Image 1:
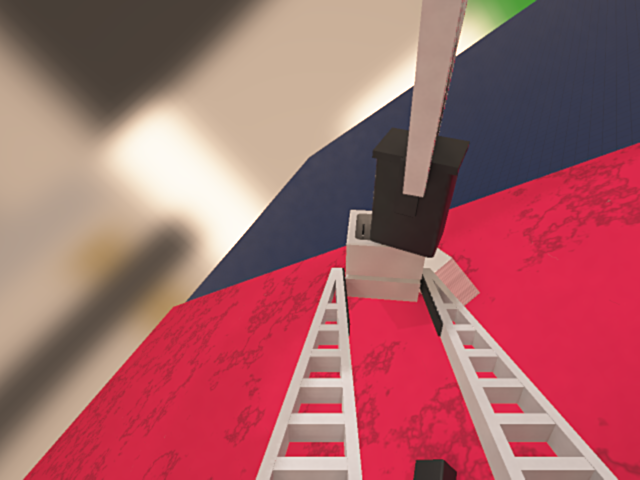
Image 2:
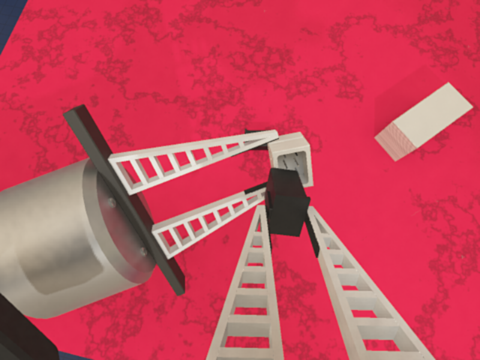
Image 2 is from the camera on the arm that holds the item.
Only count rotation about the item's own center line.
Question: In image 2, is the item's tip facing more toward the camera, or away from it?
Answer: away
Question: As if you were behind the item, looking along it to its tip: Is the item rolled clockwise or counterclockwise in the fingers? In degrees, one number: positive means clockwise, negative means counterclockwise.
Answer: 7
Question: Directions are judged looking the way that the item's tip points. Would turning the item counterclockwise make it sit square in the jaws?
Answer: yes
